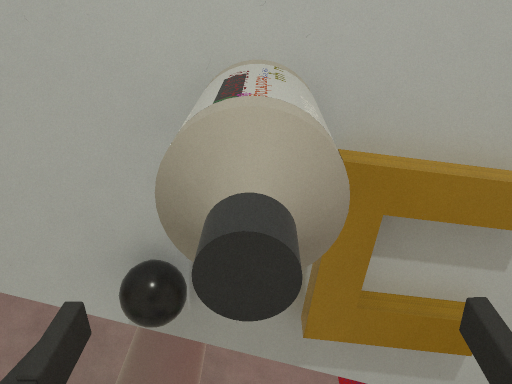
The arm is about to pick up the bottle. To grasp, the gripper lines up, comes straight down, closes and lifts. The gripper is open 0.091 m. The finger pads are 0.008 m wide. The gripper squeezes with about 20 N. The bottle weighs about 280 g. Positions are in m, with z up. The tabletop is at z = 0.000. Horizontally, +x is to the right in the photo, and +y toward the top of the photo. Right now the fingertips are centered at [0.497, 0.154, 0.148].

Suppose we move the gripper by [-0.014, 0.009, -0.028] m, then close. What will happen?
It's held firmly, and lifts cleanly.

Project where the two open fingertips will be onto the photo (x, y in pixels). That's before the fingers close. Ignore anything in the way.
[73, 226] and [379, 221]

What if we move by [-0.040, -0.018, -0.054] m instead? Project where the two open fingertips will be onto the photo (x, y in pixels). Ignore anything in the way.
[48, 252] and [285, 248]

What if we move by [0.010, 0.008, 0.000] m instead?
[122, 291] and [511, 287]
